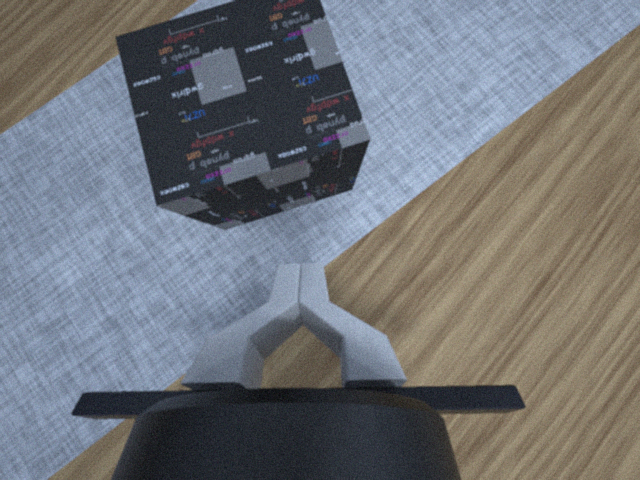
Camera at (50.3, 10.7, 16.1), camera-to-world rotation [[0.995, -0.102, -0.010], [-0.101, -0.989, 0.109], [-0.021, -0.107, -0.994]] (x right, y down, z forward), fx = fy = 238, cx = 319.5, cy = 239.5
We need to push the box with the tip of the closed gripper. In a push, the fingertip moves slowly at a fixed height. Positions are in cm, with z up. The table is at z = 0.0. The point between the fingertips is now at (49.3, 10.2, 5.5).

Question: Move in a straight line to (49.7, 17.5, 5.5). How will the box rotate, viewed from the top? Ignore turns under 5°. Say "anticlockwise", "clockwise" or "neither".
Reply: anticlockwise
